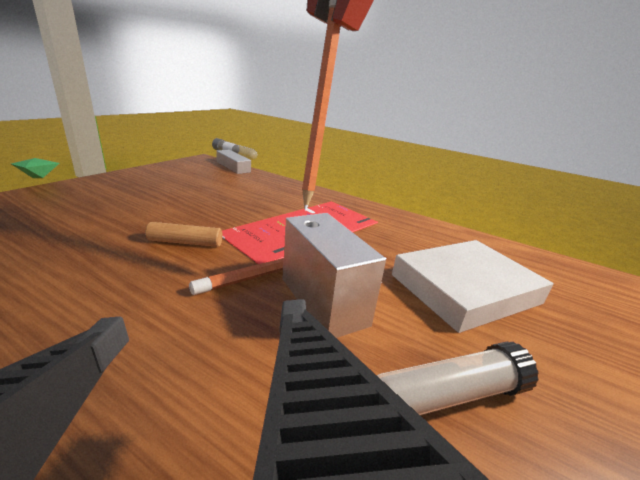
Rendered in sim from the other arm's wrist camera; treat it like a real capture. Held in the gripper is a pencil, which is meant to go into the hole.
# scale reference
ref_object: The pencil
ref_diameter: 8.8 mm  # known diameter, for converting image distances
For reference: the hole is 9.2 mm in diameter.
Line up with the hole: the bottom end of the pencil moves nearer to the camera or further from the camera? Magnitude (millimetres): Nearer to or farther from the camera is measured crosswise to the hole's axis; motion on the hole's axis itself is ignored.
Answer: further, 0.7 mm

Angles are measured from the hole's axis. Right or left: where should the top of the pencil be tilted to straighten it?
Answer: left

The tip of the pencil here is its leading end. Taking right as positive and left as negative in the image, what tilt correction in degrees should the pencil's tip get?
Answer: 4°

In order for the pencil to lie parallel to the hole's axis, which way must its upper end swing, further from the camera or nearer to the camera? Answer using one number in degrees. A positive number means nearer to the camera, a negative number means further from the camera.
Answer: 16
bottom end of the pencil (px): (305, 210)
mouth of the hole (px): (311, 224)
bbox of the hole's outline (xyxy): [304, 221, 319, 227]
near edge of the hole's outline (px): (311, 227)
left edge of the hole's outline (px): (304, 223)
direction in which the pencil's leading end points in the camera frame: [-0.16, 0.97, 0.20]
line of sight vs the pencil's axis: 83°
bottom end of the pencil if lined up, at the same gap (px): (313, 210)
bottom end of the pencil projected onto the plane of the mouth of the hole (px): (304, 223)
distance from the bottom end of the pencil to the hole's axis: 5.0 mm
